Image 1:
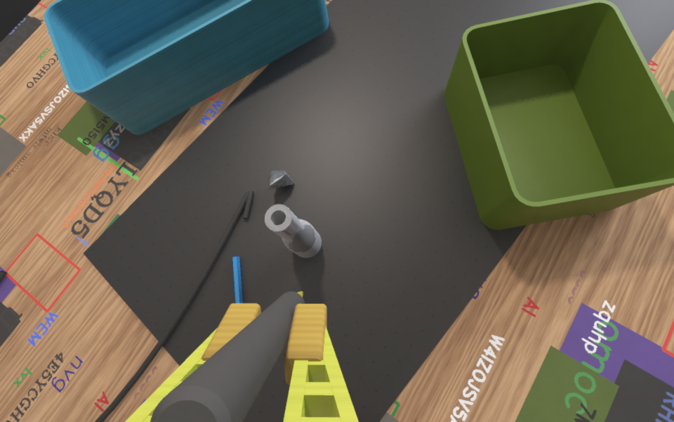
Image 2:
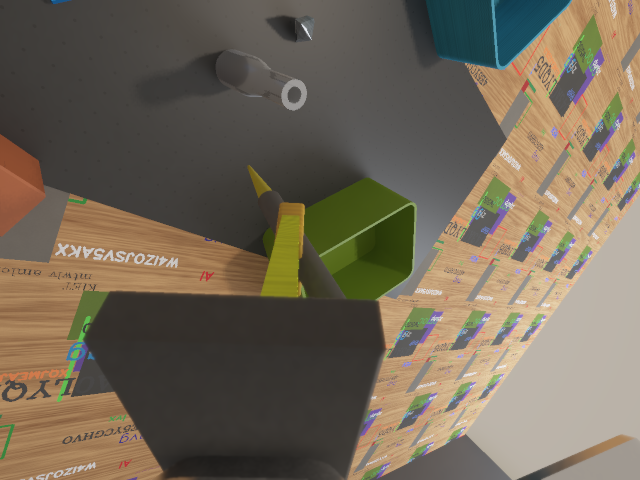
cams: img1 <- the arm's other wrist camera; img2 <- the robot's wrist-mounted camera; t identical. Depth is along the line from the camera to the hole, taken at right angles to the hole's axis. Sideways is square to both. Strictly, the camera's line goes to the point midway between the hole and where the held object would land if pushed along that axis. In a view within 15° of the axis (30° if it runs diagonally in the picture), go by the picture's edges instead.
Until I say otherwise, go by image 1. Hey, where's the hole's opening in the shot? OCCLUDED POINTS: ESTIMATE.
(278, 217)

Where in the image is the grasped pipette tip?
(301, 292)

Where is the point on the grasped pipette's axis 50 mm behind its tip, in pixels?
(277, 322)

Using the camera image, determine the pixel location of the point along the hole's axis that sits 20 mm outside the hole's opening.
(265, 206)

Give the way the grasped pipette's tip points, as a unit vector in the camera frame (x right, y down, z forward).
[0.01, 0.10, 0.99]

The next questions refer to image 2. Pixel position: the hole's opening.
(294, 95)

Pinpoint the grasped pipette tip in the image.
(248, 166)

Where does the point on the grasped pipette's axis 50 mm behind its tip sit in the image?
(290, 236)

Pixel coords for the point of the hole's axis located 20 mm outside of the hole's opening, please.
(317, 104)

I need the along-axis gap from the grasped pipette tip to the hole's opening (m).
0.0236 m

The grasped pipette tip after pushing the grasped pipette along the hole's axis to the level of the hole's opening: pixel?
(226, 149)

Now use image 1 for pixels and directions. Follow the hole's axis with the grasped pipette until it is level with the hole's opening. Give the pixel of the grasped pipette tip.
(312, 294)

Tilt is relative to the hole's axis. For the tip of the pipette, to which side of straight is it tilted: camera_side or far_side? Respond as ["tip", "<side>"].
["tip", "far_side"]

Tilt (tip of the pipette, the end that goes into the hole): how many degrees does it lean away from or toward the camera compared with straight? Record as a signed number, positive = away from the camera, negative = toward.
10°

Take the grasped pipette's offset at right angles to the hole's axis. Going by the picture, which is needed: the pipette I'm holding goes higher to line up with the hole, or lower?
higher

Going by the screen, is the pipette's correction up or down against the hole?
The correction is up on the screen.

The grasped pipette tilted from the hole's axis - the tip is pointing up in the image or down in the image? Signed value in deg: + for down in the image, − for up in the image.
-6

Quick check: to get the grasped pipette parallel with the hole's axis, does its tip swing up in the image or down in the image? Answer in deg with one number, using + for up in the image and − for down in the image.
-6

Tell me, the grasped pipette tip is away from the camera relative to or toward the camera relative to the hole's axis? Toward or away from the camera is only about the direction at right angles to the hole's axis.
toward

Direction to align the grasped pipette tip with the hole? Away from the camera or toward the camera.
away

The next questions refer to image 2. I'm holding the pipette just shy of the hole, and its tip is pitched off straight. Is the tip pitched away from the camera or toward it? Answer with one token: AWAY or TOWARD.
AWAY
